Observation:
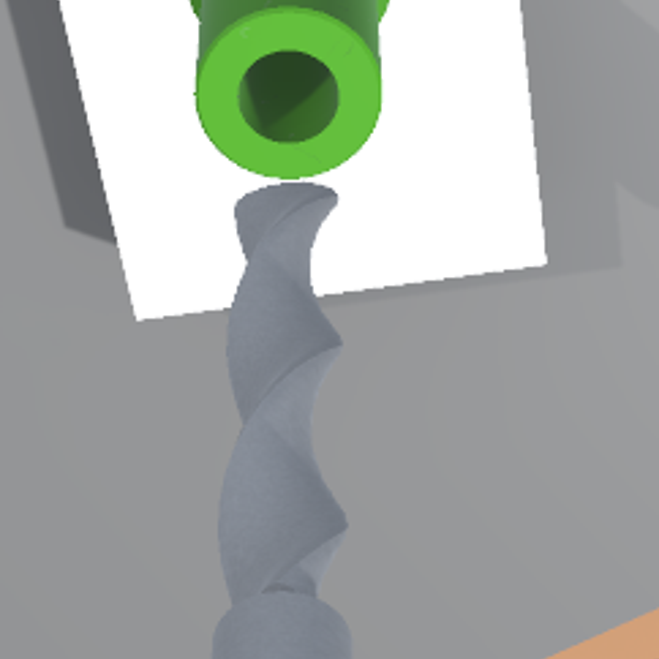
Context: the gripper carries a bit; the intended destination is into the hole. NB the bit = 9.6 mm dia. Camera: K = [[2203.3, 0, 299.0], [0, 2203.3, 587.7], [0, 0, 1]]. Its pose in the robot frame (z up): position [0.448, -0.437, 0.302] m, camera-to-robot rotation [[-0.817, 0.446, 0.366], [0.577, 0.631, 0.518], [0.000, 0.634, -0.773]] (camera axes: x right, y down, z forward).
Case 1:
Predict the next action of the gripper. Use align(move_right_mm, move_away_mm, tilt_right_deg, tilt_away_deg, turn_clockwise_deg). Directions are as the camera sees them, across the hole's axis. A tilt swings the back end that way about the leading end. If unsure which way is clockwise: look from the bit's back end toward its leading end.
align(0.1, 0.0, 0, 0, 0)

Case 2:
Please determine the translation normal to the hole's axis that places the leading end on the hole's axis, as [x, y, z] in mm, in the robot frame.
[-0.1, 0.1, 0.0]

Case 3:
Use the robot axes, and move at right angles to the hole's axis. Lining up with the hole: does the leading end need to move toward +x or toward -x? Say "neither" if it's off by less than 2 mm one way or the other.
neither

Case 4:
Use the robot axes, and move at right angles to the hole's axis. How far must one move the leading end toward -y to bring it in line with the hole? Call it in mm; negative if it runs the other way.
-0.1

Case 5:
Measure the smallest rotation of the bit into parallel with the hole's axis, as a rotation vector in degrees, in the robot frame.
[0, 0, 0]

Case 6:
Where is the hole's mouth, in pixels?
(288, 97)

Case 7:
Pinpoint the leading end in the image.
(286, 203)

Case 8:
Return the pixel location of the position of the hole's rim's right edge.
(339, 98)

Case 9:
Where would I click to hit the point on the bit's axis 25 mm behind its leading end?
(285, 357)

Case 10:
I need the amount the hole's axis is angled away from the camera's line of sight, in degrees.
27

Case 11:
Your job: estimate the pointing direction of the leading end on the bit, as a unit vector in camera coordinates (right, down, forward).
[0.00, -0.63, 0.77]

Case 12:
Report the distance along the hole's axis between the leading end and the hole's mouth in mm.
20.7 mm

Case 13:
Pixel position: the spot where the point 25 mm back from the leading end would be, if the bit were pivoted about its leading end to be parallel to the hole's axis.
(285, 357)

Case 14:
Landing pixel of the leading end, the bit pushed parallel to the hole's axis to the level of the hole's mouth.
(287, 97)

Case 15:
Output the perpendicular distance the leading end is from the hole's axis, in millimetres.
0.1

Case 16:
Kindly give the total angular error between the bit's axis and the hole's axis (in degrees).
0
